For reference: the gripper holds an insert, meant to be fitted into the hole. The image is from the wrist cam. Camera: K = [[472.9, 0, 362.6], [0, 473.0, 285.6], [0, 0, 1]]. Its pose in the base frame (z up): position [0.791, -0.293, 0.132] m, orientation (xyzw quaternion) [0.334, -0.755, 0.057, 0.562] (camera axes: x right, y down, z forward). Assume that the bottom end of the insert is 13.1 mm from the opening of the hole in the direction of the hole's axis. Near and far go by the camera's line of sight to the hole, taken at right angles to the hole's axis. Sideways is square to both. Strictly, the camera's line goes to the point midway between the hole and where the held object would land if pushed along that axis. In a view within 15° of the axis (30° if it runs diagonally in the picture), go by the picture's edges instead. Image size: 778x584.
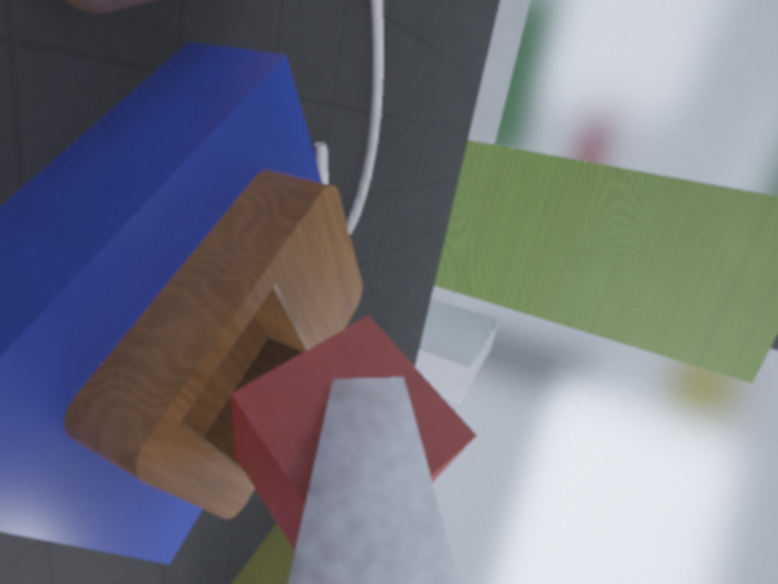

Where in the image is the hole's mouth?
(259, 382)
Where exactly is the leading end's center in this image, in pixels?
(299, 389)
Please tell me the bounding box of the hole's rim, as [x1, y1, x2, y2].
[183, 287, 310, 468]
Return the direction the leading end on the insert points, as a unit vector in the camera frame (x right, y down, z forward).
[-0.62, -0.67, 0.40]
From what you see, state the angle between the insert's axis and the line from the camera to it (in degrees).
71°
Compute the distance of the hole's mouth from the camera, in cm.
14.5 cm
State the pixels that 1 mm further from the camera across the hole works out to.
1.6
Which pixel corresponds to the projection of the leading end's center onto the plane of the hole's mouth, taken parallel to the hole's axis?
(261, 372)
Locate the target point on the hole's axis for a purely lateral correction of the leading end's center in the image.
(296, 399)
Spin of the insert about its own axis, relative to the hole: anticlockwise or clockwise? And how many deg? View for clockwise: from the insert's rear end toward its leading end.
Clockwise, 16°
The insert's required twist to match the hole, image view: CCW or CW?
CCW
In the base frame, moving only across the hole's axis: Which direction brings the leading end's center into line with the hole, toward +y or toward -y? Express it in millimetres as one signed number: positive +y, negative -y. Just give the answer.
2
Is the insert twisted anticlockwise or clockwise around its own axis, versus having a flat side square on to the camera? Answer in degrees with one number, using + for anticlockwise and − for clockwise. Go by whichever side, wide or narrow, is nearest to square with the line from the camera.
-19
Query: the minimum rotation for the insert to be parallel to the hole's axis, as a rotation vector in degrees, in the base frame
[25, 9, 0]
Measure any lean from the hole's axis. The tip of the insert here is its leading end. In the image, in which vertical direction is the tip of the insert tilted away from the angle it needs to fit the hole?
Up
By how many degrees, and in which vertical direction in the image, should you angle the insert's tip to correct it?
27° down
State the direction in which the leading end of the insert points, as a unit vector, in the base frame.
[0.15, -0.43, -0.89]
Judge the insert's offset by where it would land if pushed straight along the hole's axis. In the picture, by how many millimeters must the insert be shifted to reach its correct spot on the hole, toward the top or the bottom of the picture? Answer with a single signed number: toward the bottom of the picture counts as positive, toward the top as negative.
+3 mm
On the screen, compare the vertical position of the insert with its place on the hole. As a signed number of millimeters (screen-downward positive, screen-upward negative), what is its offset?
-3 mm
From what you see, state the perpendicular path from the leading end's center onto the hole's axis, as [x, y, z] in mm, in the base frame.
[-1.8, 2.5, 0.0]
